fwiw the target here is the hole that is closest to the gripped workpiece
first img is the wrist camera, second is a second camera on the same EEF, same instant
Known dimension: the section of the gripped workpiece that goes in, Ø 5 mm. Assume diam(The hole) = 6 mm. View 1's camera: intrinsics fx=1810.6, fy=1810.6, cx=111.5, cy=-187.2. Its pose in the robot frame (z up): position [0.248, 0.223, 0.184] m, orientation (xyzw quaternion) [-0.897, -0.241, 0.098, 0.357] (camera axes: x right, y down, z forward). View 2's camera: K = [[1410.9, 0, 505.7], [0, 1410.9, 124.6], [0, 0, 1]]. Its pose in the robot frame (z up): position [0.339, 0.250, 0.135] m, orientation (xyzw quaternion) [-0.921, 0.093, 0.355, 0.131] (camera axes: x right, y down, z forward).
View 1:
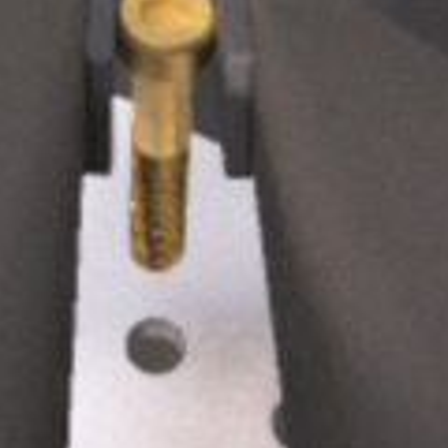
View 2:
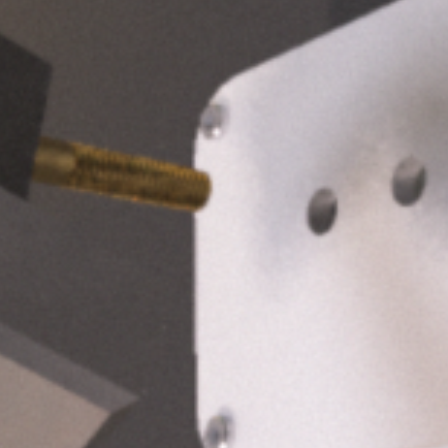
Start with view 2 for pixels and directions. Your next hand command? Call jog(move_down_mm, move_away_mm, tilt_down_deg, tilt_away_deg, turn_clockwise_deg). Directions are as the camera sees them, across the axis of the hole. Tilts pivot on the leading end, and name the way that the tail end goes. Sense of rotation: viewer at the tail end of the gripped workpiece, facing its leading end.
jog(-0.1, -0.1, 1, -1, 0)
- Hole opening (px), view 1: [155, 345]
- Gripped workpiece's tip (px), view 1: [156, 249]
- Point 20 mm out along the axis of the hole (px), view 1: [158, 236]
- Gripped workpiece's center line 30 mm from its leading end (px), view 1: [165, 36]
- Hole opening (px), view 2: [322, 211]
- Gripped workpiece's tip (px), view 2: [200, 191]
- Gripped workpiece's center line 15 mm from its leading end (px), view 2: [82, 167]
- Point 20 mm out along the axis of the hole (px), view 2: [185, 188]
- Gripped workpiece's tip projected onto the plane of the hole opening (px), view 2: [321, 212]
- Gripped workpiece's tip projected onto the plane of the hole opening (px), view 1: [154, 345]
